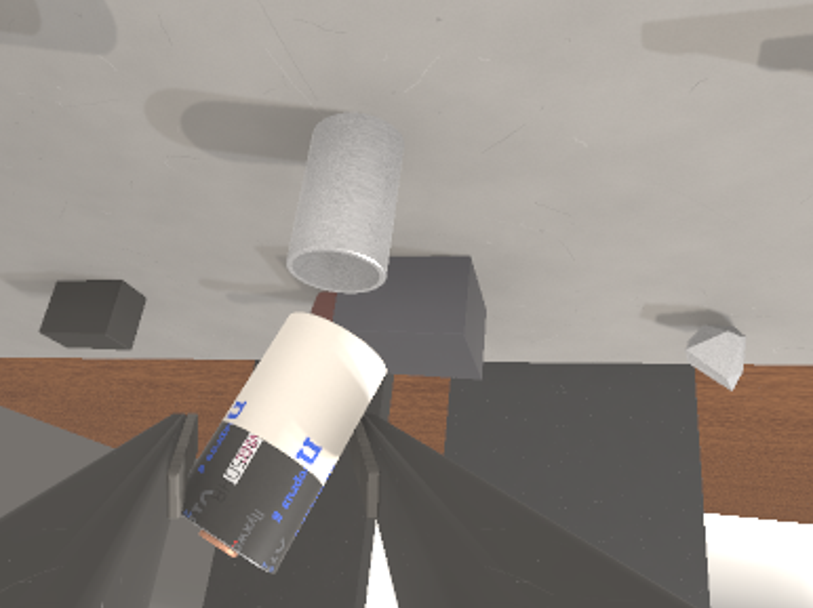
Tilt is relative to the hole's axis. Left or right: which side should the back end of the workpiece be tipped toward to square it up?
Right

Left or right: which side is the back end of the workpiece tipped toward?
Left

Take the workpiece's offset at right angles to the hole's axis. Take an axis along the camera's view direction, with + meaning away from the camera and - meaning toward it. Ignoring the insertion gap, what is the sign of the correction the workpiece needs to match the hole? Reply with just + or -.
+

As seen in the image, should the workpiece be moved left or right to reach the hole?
Left
